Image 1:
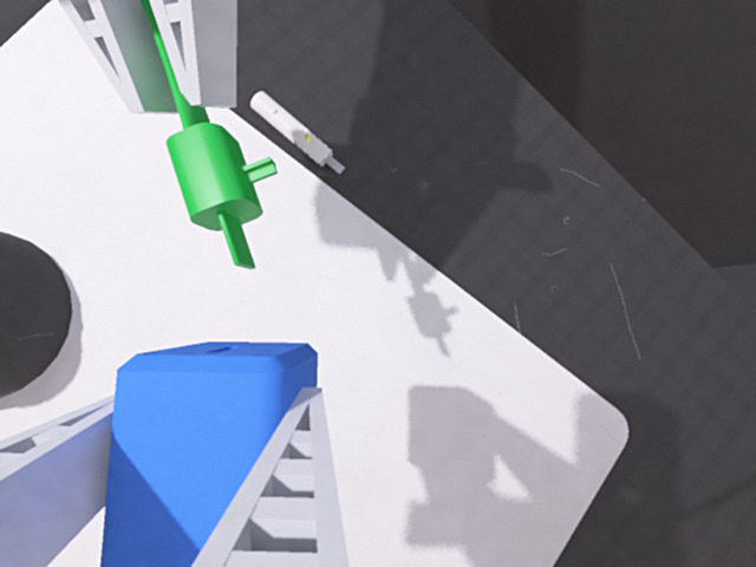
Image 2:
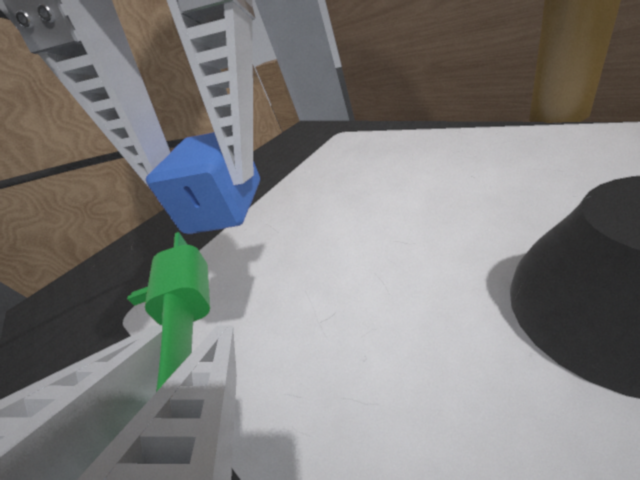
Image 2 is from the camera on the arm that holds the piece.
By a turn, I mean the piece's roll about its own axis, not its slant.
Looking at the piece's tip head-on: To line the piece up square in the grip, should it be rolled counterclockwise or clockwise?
Counterclockwise
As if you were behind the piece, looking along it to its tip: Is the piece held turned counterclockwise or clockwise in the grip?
Counterclockwise
